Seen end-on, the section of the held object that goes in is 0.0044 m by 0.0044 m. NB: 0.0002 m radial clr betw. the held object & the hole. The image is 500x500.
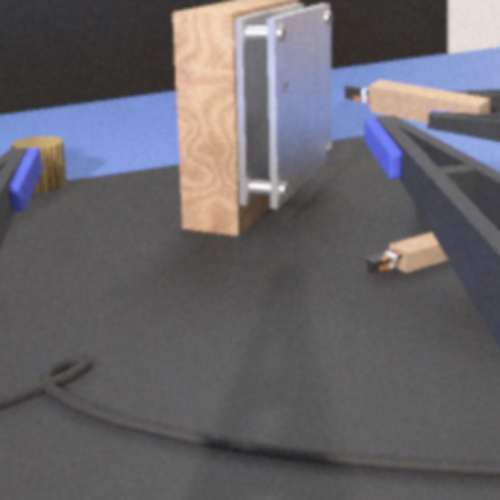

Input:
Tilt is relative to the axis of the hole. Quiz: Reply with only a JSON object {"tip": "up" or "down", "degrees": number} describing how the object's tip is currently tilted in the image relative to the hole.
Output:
{"tip": "up", "degrees": 6}

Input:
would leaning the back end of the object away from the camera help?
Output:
yes

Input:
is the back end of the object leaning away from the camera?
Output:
no

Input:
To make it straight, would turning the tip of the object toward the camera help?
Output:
Yes
